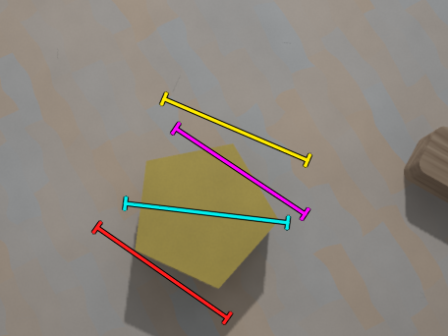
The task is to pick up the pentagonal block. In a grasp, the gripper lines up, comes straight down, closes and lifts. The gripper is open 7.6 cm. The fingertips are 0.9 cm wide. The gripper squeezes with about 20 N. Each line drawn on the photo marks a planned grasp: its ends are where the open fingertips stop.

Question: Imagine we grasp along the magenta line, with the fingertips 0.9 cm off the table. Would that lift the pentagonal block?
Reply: No
